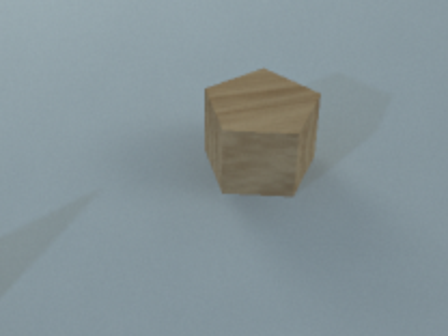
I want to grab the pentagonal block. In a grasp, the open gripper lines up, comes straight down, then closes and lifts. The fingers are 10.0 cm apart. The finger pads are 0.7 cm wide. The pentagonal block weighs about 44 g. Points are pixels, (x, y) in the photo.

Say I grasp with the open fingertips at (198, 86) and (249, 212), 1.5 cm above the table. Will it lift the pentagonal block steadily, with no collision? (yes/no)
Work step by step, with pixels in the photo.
Way in: clear.
The fingers overlap it by 2.2 cm from their tips.
Width at the pads: 3.8 cm
Once gripped, the pads press on it about 20° from head-on.
Weight: about 44 g
Center of mass: (260, 133), 1.9 cm horizontally from the middle of where it's gripped
The pads can hold that.
Answer: yes
